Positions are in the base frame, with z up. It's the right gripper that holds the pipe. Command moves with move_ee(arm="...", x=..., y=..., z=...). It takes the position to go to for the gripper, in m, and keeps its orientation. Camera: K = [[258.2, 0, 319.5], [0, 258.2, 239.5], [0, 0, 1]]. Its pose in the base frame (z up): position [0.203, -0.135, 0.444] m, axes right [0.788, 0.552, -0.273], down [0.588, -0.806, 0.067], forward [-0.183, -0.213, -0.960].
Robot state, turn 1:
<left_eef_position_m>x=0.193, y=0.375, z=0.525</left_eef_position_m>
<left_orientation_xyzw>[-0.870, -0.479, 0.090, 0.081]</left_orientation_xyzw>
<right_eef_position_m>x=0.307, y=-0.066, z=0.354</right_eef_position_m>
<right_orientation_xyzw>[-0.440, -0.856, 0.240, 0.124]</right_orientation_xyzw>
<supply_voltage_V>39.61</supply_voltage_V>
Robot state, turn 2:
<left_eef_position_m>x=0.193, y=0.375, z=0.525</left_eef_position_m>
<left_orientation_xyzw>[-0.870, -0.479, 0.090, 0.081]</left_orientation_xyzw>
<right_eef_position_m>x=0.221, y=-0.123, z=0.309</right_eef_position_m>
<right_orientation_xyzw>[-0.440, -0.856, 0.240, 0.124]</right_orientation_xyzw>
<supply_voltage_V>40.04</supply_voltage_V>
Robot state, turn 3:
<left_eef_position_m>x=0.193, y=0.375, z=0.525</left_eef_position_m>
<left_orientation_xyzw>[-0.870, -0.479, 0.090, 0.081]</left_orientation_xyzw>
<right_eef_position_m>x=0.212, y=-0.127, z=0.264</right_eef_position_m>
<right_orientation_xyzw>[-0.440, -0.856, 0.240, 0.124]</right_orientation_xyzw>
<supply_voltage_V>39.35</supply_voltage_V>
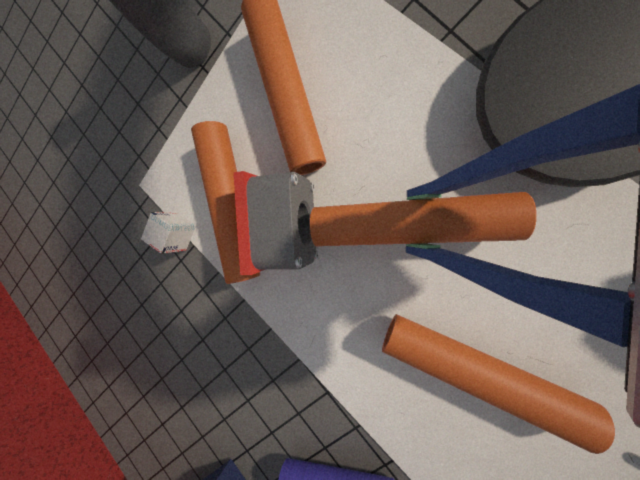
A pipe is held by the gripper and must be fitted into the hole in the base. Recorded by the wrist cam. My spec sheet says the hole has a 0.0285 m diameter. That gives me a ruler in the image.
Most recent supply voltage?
39.35 V
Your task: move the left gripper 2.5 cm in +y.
move_ee(arm="left", x=0.193, y=0.400, z=0.525)
